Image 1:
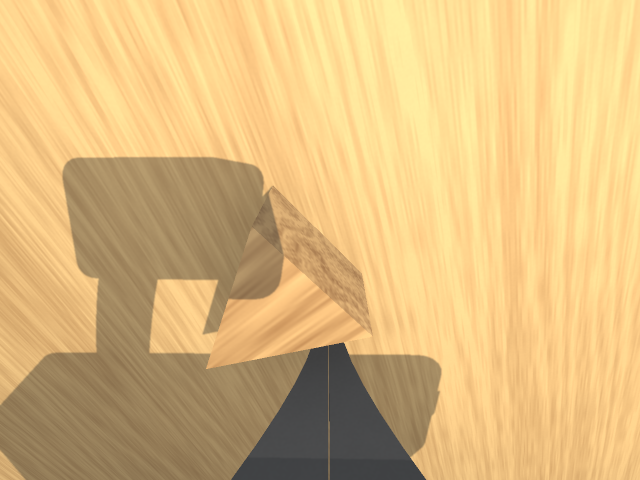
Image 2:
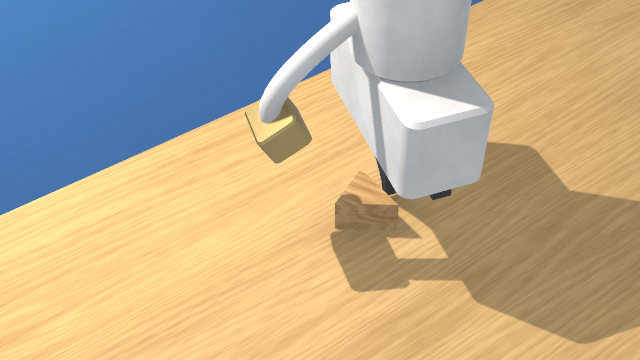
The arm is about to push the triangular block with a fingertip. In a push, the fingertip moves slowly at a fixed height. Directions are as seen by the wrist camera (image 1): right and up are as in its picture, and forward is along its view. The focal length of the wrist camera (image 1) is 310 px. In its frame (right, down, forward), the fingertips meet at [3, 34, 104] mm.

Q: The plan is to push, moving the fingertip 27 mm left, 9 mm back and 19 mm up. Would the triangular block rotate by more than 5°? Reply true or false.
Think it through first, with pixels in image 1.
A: The push goes from [328, 342] to [241, 290].
In image 1, it goes mostly left.
The center of mass is at [283, 283]. Projected to the push's height, it's at [286, 268].
The push's line passes below the center of mass.
Pushing left, below the center of mass, turns it clockwise.
Answer: true
